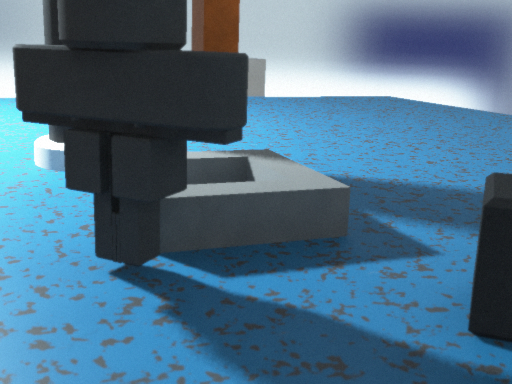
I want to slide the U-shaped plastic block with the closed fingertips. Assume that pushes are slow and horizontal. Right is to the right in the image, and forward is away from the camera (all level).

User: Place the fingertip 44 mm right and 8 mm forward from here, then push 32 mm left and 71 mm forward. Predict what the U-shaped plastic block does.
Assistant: It slides, and turns clockwise by about 30° (seen from above).

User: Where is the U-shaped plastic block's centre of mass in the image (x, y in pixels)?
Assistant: (237, 190)
